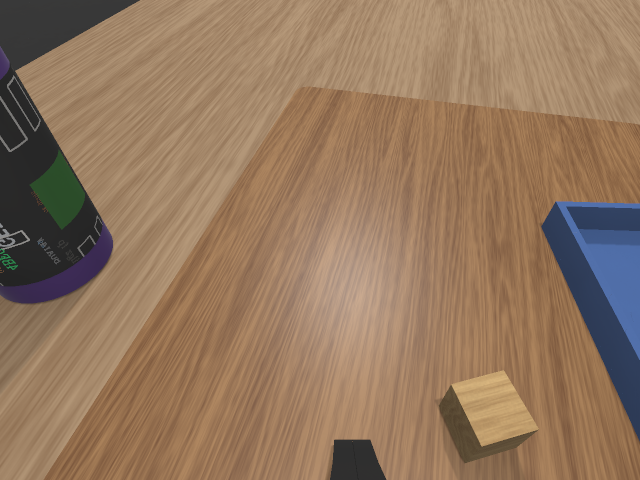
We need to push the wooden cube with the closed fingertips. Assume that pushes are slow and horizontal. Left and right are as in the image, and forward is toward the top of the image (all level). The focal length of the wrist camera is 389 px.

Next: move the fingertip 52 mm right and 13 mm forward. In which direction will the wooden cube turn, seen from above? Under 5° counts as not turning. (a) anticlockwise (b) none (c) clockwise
c

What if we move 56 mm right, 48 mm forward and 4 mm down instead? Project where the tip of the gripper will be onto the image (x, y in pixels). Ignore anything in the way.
(467, 334)
